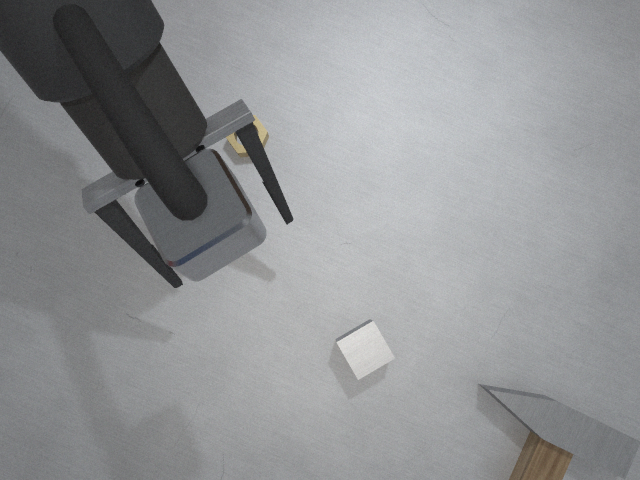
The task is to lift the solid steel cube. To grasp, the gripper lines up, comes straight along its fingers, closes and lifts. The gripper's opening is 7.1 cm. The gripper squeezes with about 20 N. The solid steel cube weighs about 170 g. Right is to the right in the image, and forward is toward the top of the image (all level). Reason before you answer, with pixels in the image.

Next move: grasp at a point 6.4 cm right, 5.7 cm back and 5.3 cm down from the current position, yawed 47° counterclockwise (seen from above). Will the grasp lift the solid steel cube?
Open fingertips: (327, 393) and (350, 290)
Their height above the table: 0.9 cm
Way in: clear.
The fingers overlap it by 0.4 cm from their tips.
They meet a corner or a slope.
That's too steep for friction to hold.
Answer: No
